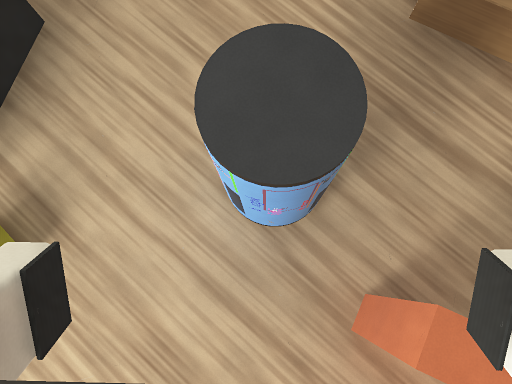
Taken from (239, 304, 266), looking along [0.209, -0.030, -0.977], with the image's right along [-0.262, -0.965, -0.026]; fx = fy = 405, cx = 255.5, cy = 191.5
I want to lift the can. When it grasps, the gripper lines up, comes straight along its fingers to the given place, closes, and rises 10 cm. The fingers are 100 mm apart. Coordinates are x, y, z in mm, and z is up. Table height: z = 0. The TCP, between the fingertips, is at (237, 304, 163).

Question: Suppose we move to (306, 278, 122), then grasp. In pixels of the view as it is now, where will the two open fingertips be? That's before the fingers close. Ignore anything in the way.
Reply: (154, 87) and (416, 88)

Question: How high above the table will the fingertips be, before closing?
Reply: 122 mm

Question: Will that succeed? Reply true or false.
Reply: true
